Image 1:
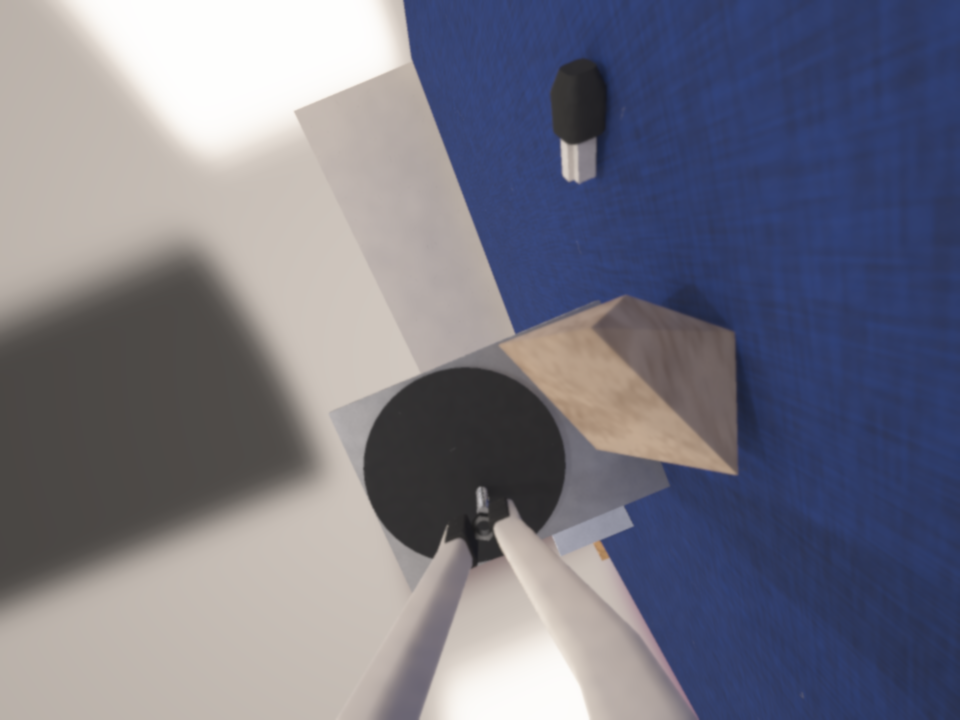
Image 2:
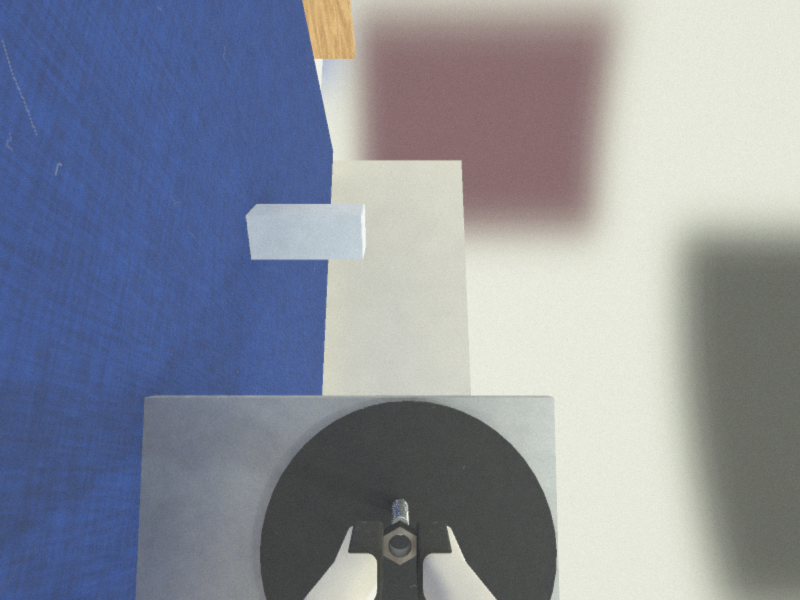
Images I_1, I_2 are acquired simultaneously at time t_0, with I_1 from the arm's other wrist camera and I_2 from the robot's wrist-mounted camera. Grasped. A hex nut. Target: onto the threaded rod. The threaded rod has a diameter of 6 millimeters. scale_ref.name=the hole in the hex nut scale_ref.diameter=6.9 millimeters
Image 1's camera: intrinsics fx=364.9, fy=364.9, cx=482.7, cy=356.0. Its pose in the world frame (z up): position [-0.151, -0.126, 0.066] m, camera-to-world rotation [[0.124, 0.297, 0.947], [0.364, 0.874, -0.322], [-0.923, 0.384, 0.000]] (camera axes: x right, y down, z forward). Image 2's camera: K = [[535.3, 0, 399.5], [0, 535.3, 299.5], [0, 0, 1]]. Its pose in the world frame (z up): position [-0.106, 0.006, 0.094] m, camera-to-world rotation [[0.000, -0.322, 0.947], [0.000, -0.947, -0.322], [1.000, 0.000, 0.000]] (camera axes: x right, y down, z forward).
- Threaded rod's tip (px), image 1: (483, 512)
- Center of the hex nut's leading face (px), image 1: (484, 523)
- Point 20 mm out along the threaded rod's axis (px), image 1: (485, 537)
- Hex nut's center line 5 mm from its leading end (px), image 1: (484, 528)
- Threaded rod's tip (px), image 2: (400, 526)
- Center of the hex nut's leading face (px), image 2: (399, 538)
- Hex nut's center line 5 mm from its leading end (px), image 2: (400, 545)
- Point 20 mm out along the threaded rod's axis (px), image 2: (400, 549)
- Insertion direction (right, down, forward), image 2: [0.00, 0.09, 1.00]
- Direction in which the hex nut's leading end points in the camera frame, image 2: [0.00, 0.00, 1.00]
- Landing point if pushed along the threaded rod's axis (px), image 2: (399, 527)
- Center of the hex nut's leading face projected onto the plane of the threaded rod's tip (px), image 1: (483, 511)
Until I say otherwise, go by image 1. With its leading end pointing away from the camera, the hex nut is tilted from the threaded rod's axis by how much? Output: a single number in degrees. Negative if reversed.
5
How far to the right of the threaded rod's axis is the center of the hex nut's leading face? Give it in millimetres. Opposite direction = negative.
-0.1
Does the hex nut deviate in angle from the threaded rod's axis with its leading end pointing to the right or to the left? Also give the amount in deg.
Right, 2°
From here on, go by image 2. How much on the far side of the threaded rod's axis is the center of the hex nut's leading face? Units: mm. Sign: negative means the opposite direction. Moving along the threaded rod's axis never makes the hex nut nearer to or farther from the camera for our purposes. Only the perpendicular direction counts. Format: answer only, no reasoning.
0.4
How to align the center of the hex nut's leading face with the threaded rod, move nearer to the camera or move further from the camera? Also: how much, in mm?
Nearer, 0.4 mm
